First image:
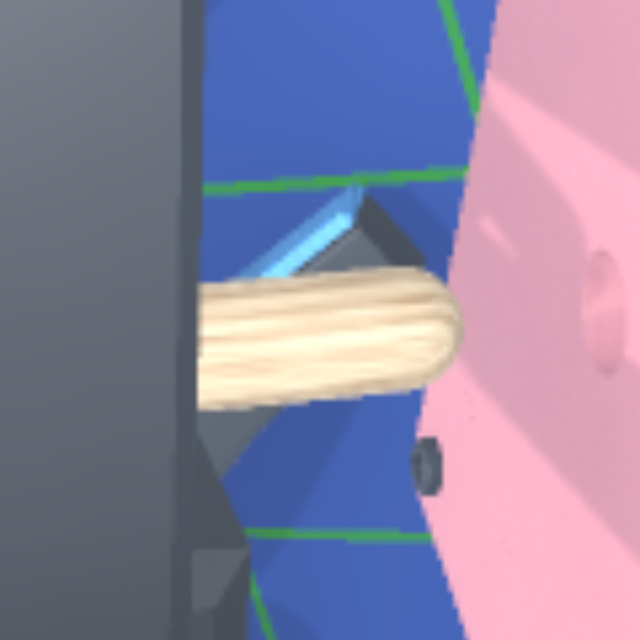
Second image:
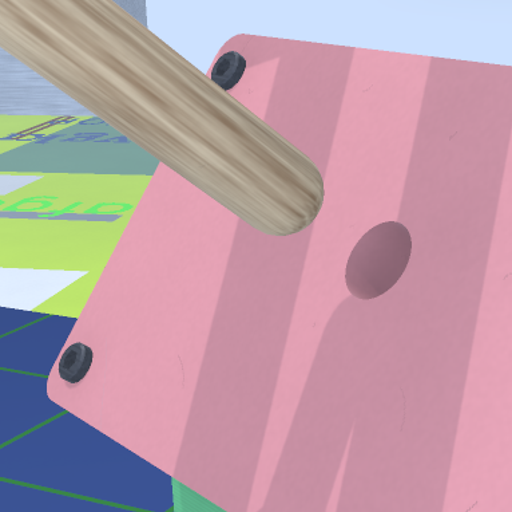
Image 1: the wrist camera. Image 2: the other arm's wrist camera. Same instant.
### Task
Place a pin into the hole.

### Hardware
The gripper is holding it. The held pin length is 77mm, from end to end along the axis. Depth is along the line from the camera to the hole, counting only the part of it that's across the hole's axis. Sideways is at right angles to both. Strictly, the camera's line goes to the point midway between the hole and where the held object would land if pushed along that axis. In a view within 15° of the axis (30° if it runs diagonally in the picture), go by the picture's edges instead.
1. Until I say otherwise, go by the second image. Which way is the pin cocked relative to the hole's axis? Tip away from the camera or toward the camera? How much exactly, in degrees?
0°
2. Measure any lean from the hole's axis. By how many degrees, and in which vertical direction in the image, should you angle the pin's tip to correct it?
2° up
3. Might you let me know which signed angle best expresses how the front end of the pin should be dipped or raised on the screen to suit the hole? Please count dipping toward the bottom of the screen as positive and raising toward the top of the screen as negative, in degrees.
-2°
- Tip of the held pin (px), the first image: (459, 323)
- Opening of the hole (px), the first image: (604, 312)
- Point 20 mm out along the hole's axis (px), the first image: (317, 331)
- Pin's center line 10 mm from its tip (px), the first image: (314, 337)
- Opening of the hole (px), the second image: (377, 260)
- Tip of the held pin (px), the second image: (308, 212)
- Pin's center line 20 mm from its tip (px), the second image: (153, 96)
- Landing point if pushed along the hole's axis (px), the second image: (377, 260)
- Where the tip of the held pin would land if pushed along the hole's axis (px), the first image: (604, 313)
